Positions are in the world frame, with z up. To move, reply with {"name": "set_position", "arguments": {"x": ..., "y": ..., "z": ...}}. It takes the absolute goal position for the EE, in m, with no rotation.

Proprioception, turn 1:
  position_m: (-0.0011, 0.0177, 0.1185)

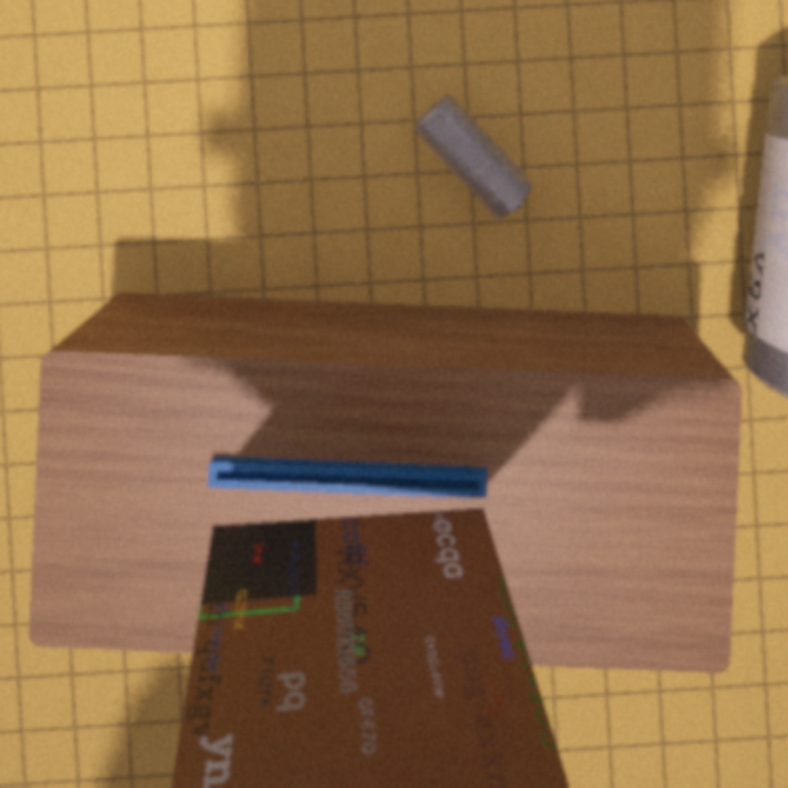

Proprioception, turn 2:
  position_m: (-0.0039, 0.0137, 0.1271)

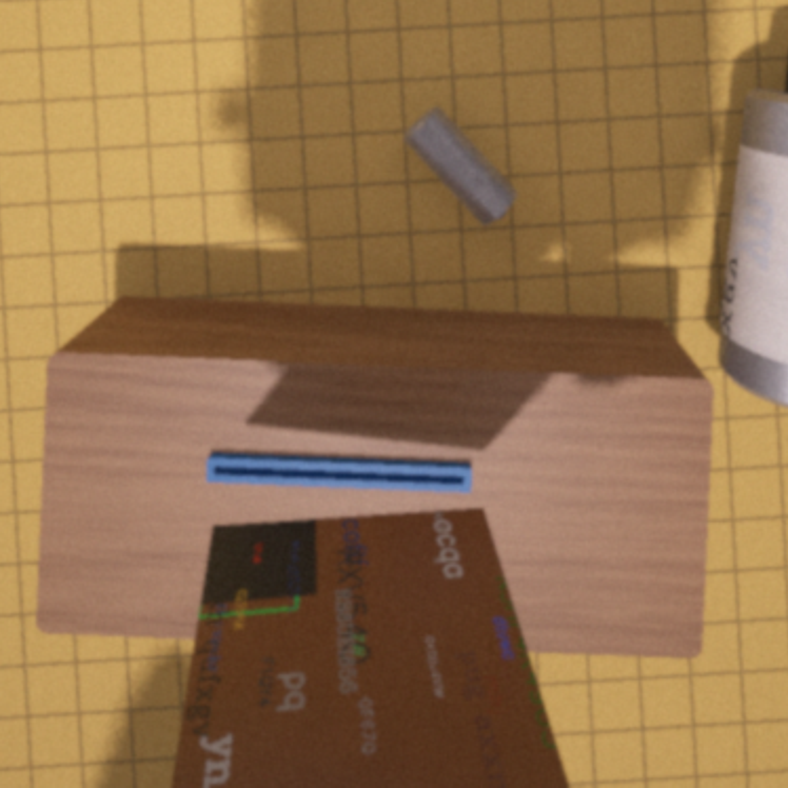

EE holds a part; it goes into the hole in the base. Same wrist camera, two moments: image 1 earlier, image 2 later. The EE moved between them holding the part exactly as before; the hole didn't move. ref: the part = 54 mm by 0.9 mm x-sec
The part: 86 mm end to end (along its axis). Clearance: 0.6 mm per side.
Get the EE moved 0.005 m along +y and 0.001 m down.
{"name": "set_position", "arguments": {"x": -0.0039, "y": 0.0187, "z": 0.1261}}
